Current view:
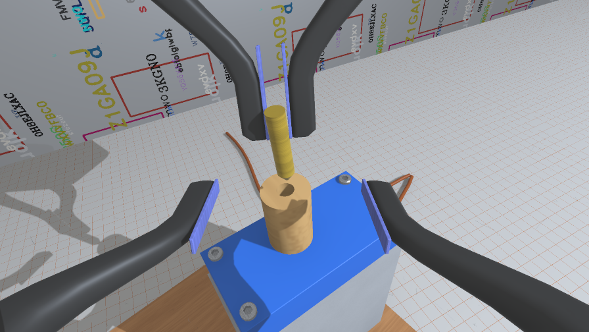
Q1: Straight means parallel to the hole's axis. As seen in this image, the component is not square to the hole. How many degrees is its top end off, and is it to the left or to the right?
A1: 2.7 degrees, to the left
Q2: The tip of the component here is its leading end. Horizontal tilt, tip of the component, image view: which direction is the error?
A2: Right
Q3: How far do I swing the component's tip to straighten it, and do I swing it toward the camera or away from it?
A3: 2.4°, toward the camera
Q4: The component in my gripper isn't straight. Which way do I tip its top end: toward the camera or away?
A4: Away from the camera.
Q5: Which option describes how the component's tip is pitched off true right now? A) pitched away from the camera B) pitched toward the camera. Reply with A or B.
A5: A
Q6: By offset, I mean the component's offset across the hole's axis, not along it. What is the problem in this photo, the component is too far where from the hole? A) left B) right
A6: B
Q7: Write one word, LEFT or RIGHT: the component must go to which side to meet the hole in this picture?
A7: LEFT
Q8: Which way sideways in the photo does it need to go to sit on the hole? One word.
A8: left
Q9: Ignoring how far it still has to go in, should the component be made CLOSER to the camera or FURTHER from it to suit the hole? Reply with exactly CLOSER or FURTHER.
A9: FURTHER
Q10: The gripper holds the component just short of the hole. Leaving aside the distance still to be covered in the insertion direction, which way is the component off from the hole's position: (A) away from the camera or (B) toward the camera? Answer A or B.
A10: B
